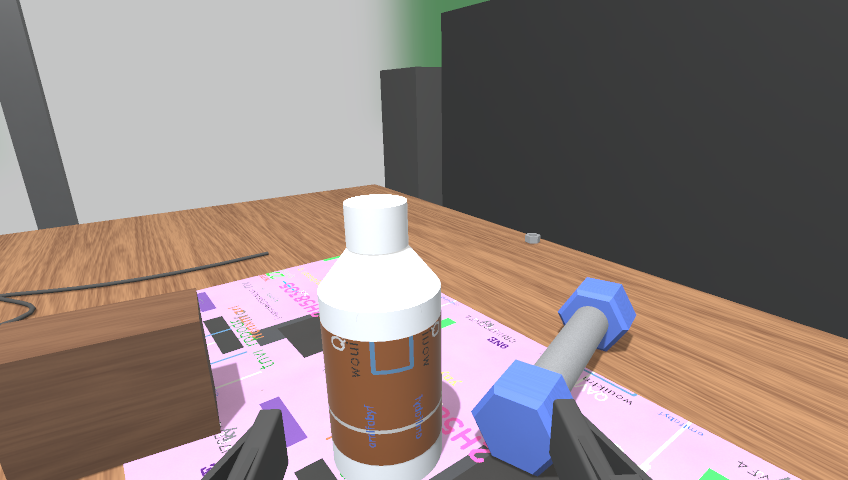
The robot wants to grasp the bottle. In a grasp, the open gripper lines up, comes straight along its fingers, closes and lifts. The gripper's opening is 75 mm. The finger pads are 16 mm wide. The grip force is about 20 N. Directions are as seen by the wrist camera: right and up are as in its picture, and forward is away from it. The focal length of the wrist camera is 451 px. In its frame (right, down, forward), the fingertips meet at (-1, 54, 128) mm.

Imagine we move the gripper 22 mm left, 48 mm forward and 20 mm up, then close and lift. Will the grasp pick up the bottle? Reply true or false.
false

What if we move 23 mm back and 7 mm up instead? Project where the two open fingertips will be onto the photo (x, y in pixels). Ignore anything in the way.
(255, 447) and (577, 435)

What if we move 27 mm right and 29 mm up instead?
(382, 331) and (646, 323)

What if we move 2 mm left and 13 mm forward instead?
(291, 418) and (532, 409)
